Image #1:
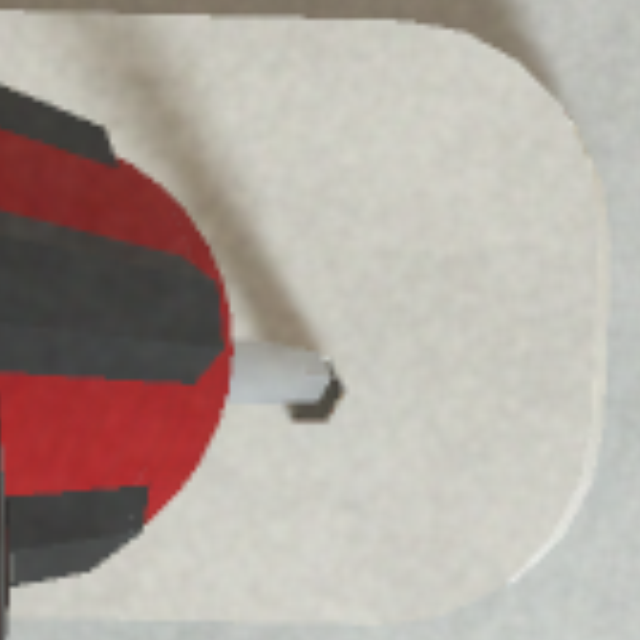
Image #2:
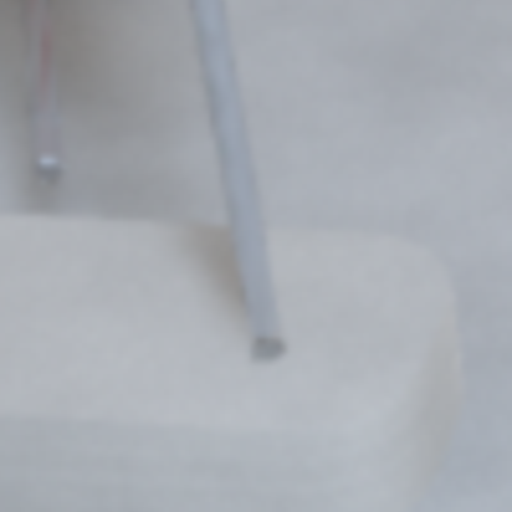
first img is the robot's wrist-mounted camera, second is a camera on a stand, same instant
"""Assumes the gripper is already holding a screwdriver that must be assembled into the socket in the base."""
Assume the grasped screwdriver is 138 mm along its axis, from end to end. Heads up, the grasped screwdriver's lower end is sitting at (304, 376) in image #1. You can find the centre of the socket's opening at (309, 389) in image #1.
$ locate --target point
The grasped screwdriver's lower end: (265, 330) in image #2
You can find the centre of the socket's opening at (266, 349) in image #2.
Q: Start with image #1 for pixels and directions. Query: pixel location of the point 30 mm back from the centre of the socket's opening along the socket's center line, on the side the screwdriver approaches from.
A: (228, 380)
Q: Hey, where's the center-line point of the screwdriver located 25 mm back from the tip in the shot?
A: (226, 369)
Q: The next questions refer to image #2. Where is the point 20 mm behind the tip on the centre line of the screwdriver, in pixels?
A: (236, 169)
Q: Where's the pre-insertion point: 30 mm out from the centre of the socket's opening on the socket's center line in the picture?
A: (229, 105)
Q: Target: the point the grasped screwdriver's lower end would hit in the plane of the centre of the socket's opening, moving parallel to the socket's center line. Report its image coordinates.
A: (267, 345)
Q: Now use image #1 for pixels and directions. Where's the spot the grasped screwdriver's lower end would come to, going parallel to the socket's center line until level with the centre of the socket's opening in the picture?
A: (308, 377)
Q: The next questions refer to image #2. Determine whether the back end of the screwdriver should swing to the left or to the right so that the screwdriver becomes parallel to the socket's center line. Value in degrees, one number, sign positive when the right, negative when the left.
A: +1
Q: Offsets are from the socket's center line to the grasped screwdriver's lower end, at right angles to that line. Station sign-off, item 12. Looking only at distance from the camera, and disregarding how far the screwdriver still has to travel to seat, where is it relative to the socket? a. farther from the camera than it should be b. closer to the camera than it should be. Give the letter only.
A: a
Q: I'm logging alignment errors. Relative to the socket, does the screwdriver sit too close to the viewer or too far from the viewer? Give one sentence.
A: It sits too far from the viewer.
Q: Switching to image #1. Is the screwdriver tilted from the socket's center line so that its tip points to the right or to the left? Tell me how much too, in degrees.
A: 1 deg right
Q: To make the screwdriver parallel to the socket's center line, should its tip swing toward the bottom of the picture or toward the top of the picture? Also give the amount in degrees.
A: 0 deg
